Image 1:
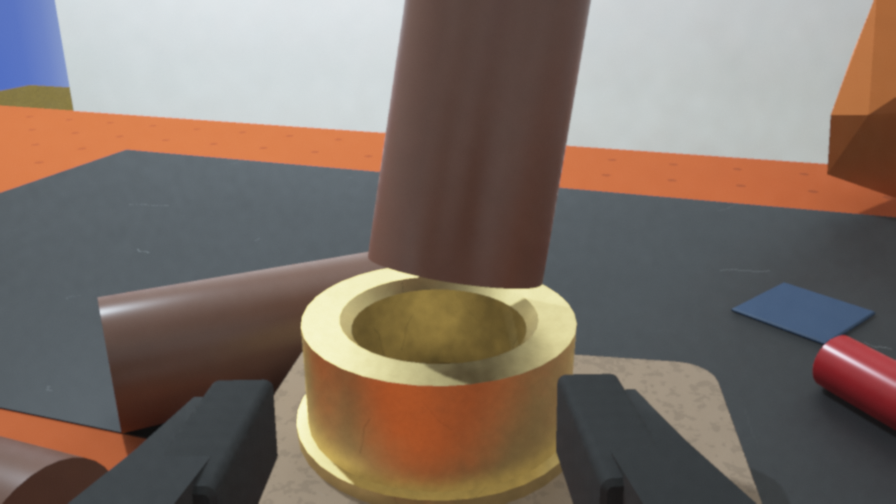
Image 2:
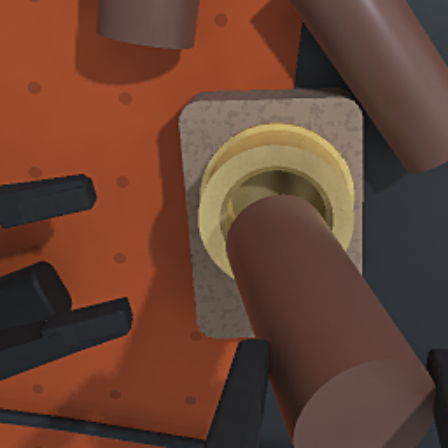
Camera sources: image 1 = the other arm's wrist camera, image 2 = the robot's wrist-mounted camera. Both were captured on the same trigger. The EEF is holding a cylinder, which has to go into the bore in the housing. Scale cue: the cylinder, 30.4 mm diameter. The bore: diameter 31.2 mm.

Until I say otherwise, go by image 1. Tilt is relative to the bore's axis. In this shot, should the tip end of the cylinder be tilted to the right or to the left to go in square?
It should be tilted to the right.

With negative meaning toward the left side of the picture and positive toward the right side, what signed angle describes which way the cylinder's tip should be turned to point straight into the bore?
+9°

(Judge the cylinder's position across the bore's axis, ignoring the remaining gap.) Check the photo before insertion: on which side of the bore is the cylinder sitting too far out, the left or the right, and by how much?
The right, 3 mm

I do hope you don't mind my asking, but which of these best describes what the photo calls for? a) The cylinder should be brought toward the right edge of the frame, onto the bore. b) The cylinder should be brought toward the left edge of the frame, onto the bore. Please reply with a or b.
b

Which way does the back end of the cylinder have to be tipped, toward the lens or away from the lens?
Toward the lens

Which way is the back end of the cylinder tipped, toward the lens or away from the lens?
Away from the lens

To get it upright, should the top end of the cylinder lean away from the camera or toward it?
toward
